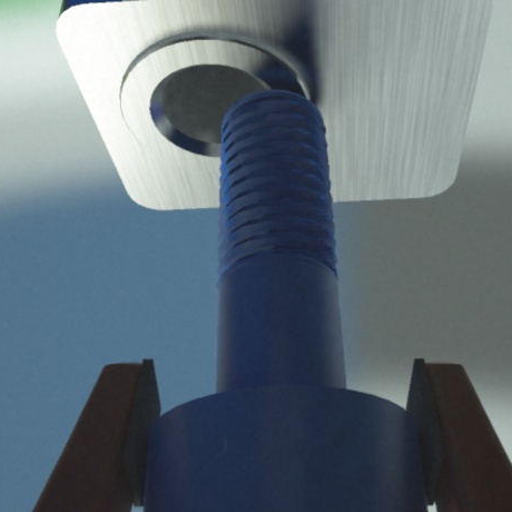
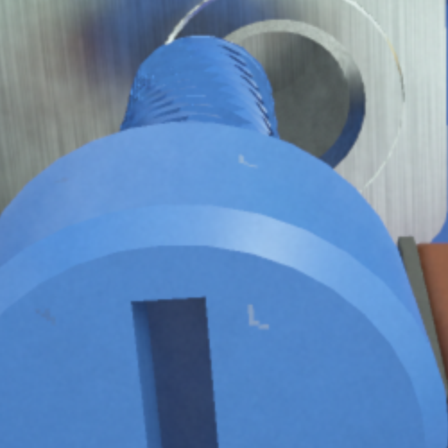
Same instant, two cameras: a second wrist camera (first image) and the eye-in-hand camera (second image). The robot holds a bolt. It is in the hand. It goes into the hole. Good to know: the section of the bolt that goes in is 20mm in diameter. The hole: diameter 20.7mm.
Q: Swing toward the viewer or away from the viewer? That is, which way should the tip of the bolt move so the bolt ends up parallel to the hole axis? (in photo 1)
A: Toward

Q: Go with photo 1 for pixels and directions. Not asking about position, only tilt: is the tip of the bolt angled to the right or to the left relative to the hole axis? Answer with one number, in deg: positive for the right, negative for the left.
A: -1

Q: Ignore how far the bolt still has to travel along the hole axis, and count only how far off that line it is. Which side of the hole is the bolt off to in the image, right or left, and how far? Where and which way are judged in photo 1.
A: Right, 10.8 mm

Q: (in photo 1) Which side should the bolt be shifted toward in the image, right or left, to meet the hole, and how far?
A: Left, 10.8 mm
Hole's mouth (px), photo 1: (216, 114)
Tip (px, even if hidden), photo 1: (273, 126)
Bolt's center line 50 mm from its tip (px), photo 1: (280, 367)
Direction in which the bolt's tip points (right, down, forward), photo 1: [-0.03, -0.86, 0.51]
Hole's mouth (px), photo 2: (277, 106)
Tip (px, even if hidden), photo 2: (200, 102)
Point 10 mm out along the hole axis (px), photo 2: (283, 128)
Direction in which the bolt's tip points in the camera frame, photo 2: [0.02, -0.35, 0.94]
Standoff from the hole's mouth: 1.9 mm
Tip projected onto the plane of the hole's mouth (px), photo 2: (200, 98)
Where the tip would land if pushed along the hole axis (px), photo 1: (273, 119)

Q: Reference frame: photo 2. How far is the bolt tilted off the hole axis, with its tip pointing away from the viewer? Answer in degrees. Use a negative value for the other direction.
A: -2

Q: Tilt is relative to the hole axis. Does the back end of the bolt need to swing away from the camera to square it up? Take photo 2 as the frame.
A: No
